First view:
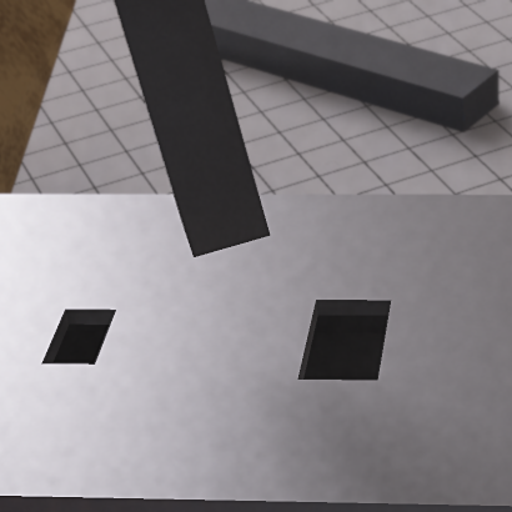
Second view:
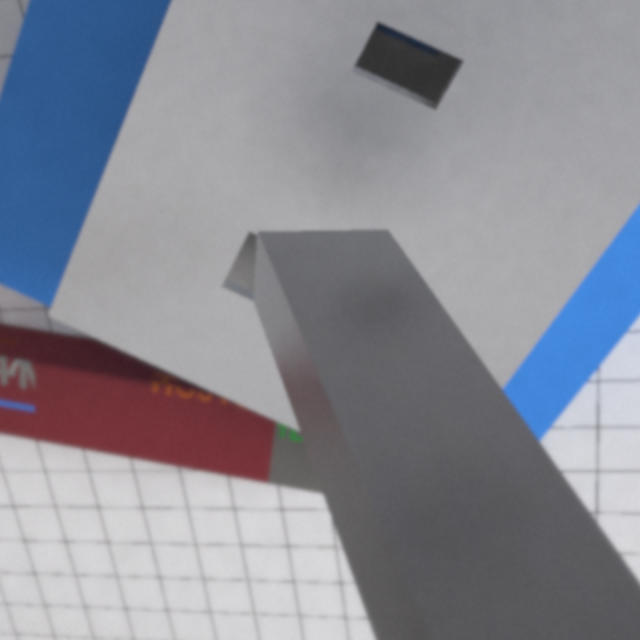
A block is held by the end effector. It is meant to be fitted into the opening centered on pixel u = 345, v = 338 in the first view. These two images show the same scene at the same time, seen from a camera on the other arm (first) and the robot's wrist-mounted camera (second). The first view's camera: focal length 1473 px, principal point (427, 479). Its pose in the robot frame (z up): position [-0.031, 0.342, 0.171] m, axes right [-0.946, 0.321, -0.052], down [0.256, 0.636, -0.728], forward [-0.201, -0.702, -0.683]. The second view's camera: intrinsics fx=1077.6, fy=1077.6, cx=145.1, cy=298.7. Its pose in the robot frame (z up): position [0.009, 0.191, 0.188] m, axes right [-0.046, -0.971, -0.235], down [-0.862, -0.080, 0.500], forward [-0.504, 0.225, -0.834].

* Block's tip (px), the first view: (224, 229)
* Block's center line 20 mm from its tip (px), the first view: (172, 53)
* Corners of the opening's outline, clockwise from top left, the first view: (316, 299), (391, 300), (377, 380), (297, 379)
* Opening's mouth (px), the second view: (288, 283)
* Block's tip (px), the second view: (319, 265)
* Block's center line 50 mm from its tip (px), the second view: (468, 549)
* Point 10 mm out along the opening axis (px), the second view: (278, 323)
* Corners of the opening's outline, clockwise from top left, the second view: (249, 231), (357, 281), (326, 334), (221, 286)
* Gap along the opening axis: 15 mm
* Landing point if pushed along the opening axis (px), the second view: (331, 208)
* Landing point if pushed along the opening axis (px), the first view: (243, 336)
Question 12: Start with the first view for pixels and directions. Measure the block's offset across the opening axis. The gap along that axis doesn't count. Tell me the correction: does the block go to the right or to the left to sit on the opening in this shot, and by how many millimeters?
To the right, 12 millimeters
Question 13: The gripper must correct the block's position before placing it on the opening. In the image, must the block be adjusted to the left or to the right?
To the right
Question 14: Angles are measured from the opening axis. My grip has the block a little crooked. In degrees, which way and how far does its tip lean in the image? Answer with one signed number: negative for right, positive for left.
-7°
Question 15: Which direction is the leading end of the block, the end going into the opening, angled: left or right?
right
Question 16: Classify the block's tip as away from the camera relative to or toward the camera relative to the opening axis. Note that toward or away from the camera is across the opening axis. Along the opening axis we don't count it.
Away
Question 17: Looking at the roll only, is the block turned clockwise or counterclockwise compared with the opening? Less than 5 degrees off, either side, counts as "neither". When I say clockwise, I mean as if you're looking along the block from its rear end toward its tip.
Counterclockwise
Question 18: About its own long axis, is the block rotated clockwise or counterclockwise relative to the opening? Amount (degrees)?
Counterclockwise, 21 degrees
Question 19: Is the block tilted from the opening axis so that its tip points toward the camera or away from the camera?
Toward
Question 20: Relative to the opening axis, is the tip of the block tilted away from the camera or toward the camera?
Toward
